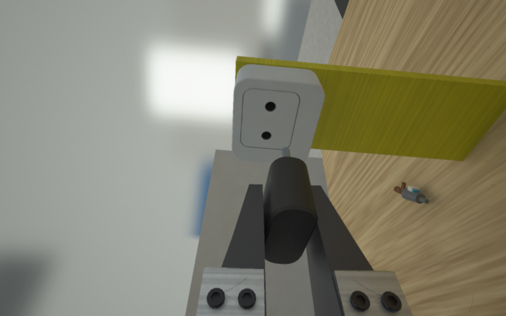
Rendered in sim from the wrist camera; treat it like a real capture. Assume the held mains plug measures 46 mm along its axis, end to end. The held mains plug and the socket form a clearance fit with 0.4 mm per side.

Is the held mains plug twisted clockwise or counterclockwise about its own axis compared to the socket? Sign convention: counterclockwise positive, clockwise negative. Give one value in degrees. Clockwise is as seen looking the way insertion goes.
-3.4
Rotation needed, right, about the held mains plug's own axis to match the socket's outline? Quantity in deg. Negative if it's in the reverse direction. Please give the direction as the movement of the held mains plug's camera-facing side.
-3.4
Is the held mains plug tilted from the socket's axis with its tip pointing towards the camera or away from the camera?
Away
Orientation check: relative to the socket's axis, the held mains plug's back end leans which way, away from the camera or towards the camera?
Towards
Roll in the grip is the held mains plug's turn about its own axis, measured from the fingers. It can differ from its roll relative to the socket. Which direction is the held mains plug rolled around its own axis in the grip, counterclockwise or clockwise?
Clockwise
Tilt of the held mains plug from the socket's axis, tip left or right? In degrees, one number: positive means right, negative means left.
0.7
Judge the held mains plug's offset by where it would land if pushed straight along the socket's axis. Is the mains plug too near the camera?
No
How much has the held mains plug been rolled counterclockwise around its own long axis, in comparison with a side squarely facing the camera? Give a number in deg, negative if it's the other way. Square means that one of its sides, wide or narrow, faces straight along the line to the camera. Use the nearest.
-15.7
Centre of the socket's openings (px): (268, 121)
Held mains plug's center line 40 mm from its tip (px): (286, 227)
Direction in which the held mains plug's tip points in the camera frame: [0.05, -0.59, 0.80]
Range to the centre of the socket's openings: 14.0 cm
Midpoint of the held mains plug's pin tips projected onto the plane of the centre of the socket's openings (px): (279, 140)
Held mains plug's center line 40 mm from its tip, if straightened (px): (287, 229)
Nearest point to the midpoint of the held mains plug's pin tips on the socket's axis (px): (269, 145)
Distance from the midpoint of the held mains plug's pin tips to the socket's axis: 14.2 mm
